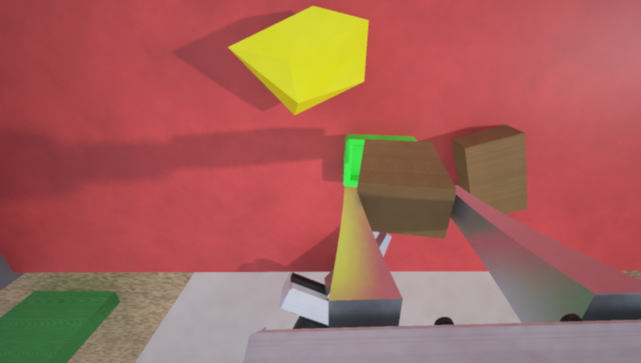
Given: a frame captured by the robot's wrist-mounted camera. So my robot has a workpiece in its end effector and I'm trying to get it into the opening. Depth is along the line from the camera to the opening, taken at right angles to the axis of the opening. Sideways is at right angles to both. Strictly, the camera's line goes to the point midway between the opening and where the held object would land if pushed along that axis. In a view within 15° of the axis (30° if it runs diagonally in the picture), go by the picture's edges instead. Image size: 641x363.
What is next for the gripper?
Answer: Swing the workpiece's tail end 7.5° right, pivoting on its tip. Shift the workpiece 0.0145 m left and 0.0189 m to the far side. Then guide it straight in.

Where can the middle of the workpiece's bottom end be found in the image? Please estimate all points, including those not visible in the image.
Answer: (395, 159)

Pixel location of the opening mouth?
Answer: (379, 165)

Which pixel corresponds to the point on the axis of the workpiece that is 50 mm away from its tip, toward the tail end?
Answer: (399, 186)

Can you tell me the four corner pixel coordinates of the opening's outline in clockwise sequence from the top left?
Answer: (352, 146), (411, 148), (405, 183), (350, 181)

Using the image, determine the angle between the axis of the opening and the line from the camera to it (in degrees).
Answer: 22.7°

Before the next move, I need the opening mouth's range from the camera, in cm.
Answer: 28.5 cm

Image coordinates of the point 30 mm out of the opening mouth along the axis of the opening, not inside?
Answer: (384, 177)

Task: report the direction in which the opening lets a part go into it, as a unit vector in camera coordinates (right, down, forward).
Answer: [0.06, -0.41, 0.91]

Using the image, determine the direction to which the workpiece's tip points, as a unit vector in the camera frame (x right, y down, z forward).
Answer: [0.19, -0.43, 0.88]

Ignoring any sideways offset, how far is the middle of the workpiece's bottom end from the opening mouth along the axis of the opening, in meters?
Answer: Unclear at this size: probably 0.0210 to 0.0510 m. A closer look would settle it.

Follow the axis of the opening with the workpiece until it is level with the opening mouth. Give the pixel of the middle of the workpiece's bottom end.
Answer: (386, 142)
